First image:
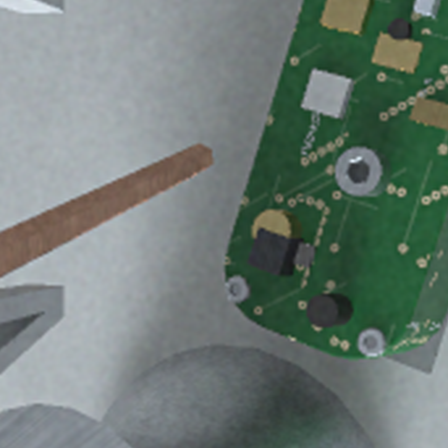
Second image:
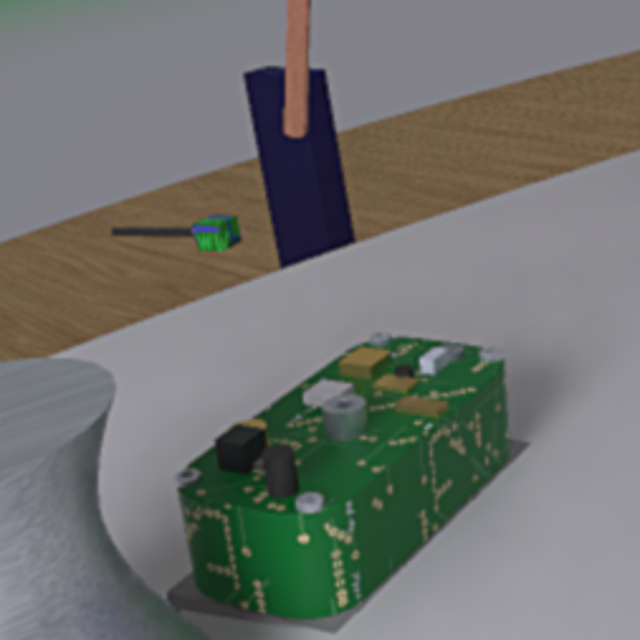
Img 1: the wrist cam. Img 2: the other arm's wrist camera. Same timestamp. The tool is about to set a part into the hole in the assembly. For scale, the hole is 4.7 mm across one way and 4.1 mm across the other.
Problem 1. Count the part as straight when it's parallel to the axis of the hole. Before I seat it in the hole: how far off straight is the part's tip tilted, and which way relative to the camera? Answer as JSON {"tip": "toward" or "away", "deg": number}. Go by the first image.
{"tip": "away", "deg": 13}

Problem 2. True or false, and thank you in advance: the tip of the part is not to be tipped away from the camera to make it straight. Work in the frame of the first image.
True

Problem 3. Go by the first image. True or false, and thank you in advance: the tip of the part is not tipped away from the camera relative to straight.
False

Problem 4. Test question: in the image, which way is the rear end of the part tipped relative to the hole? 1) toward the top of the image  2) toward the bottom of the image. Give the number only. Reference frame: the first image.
2

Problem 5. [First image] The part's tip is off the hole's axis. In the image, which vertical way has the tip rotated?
Up

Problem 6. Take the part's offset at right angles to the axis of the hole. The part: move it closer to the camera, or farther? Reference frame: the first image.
Closer

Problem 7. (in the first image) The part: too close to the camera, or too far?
Too far

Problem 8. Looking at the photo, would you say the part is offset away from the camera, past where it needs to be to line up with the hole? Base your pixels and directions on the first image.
Yes

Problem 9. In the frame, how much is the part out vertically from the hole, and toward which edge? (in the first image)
2.5 mm, toward the bottom edge

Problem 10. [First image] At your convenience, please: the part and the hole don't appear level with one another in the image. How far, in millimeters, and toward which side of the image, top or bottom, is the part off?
Toward the bottom, 2.5 mm
